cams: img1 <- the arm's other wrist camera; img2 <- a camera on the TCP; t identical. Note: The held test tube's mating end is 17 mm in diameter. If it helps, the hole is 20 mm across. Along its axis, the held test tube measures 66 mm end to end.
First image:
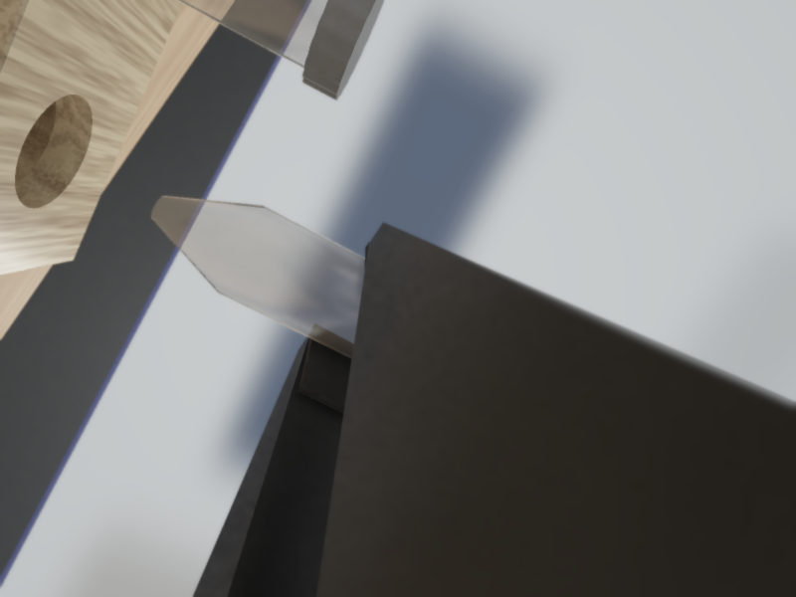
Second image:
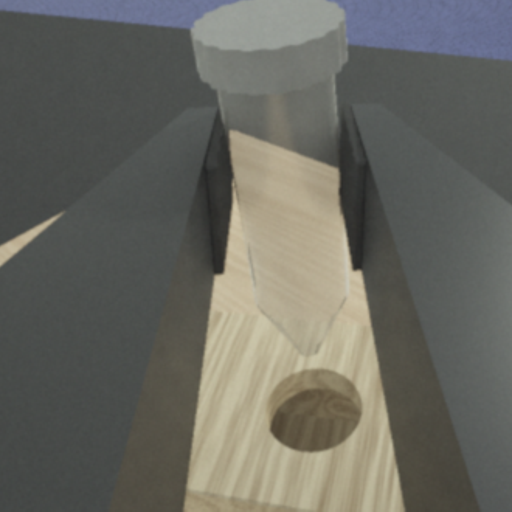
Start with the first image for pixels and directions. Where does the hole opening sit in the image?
(56, 152)

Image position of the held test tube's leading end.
(158, 207)

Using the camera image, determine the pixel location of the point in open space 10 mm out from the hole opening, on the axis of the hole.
(116, 180)

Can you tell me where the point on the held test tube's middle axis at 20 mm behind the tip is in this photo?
(266, 262)

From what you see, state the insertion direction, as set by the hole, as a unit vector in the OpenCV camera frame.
[-0.89, -0.42, -0.17]

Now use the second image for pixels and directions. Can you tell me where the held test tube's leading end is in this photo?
(308, 347)

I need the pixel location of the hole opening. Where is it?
(313, 407)

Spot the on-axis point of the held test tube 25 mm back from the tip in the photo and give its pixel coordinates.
(296, 247)

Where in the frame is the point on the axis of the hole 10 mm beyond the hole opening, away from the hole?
(308, 373)

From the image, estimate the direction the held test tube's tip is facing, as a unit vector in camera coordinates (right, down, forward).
[0.09, 0.85, 0.51]

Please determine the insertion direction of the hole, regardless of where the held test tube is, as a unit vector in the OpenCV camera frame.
[0.11, 0.87, 0.48]

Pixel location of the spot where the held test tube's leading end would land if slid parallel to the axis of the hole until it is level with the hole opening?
(318, 409)

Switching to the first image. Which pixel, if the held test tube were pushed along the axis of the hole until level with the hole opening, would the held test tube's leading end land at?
(53, 158)

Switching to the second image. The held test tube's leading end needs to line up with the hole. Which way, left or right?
left

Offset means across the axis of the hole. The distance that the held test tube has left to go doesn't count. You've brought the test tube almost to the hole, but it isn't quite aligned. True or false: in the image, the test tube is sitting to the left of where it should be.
False

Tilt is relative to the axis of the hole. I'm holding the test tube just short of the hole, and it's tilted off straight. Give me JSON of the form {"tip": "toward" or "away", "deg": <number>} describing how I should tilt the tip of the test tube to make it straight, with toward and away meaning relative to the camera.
{"tip": "toward", "deg": 2}

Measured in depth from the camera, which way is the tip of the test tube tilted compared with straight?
Away from the camera

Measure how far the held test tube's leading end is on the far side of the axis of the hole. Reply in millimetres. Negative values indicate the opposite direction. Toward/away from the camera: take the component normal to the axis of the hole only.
-1
